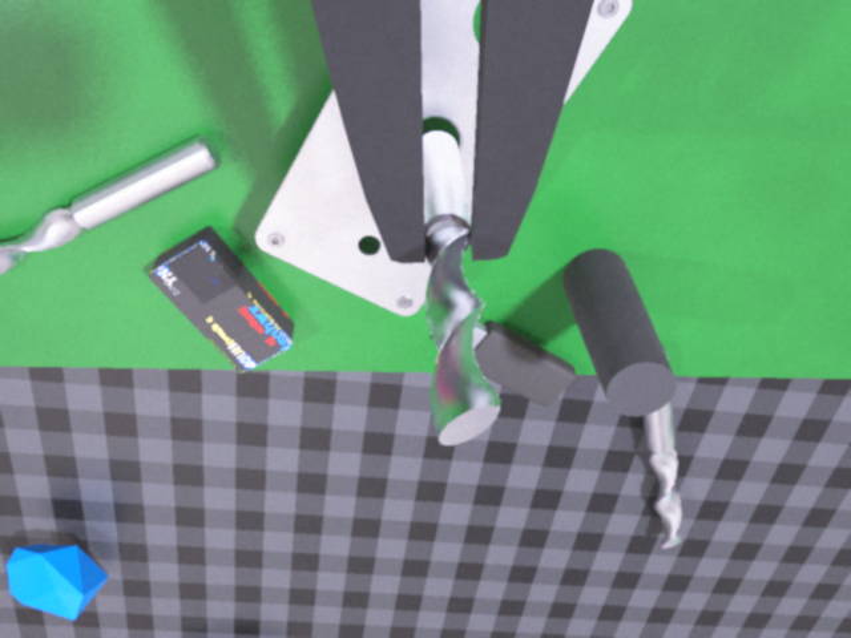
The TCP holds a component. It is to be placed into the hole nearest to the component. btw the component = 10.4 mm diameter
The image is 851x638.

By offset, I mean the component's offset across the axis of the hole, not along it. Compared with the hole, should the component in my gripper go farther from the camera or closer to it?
It should go farther from the camera.
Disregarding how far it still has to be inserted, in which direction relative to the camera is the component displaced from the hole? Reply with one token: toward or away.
toward
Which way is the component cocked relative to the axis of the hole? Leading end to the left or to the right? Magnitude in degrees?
0°
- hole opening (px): (434, 142)
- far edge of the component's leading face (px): (438, 165)
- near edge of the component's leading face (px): (434, 134)
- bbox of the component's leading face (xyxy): [420, 134, 453, 165]
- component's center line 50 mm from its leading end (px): (448, 249)
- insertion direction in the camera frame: [-0.04, -0.56, 0.82]
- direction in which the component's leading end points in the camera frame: [-0.03, -0.57, 0.82]
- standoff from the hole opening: 0.79 cm
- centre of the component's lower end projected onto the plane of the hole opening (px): (435, 137)
